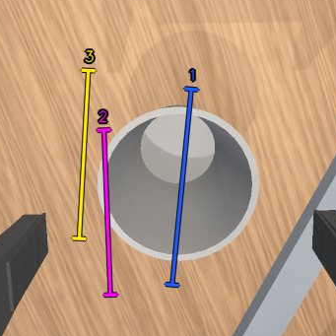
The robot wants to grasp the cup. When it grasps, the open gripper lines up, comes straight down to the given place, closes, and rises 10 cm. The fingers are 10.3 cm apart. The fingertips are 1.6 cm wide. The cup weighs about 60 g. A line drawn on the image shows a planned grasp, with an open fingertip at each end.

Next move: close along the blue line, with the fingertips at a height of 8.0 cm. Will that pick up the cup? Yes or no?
No
